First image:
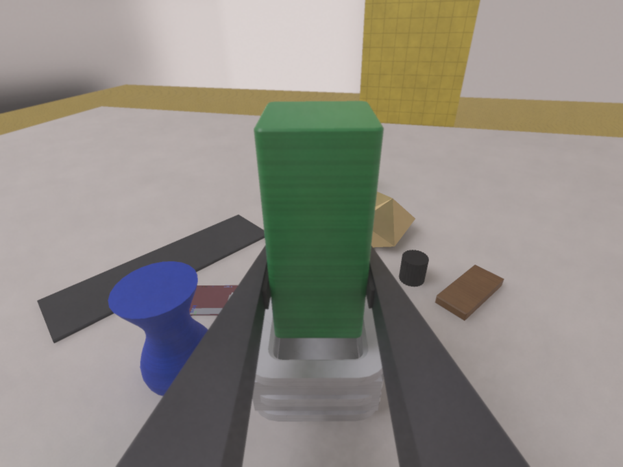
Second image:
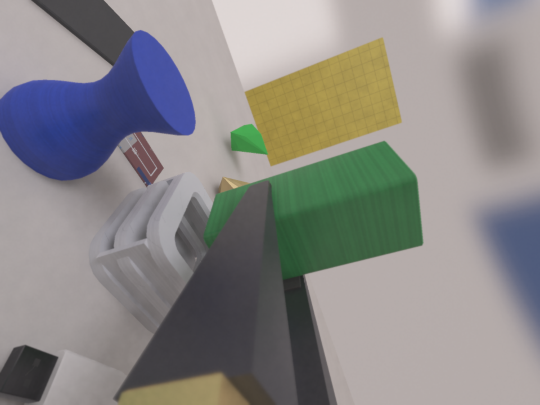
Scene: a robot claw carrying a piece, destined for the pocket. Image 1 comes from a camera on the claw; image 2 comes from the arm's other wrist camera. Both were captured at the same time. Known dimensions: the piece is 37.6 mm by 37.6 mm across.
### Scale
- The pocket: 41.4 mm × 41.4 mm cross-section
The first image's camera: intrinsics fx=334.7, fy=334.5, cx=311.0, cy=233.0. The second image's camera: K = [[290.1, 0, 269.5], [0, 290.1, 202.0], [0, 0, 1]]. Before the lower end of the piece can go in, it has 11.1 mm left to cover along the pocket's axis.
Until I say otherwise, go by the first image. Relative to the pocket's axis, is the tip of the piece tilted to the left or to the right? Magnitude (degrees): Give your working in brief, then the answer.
Tip at [317, 307]
50 mm back along its center line: [317, 214]
If it were straight, that would be at [316, 215]
The difference has a component of 1.5 px to the right
At about 2.57 px/mm, that's 1.5 / 2.57 = 0.6 mm
Its rear end leans asin(0.6 / 50) = 1° that way, so its tip points to the left
Answer: left, 1°
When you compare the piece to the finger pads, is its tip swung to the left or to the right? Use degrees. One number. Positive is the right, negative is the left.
-1
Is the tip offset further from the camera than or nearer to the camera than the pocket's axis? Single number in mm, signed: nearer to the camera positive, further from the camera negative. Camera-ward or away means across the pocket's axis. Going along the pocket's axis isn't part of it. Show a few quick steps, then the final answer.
The first image: tip at [317, 307], pocket at [317, 320]
The second image: tip at [225, 240], pocket at [206, 244]
Let g be the gap along the axis, d the offset away from the first image's camera, and s the offset to the right in the first image
s ≈ 0.1 mm
In the first image it looks 6.3 mm out along the axis: 0.67 g + 0.74 d = 6.3
In the second image it looks 9.5 mm out along the axis: 0.9 g + 0.35 d + 0.25 s = 9.5
Solving: g = 11.1 mm, d = -1.6 mm
Answer: 1.6
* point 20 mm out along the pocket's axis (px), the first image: [317, 290]
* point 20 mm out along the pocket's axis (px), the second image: [241, 234]
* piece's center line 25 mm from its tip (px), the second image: [271, 227]
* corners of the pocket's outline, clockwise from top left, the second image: [196, 192], [228, 245], [217, 301], [175, 242]
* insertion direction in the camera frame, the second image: [-0.94, 0.29, 0.20]
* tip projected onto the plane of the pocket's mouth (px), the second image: [206, 246]
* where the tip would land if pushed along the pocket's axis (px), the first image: [318, 323]
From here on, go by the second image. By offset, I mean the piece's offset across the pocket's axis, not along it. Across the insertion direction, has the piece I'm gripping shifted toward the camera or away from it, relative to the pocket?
It has shifted toward the camera.
